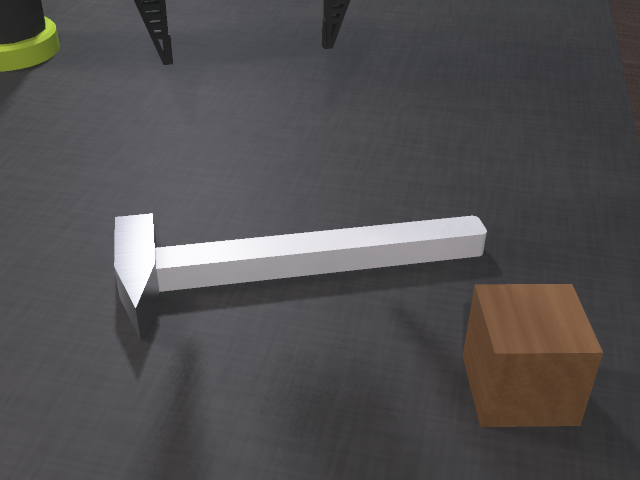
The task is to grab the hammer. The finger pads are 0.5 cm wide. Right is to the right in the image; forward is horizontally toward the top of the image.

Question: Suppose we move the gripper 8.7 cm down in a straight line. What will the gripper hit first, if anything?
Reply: Nothing
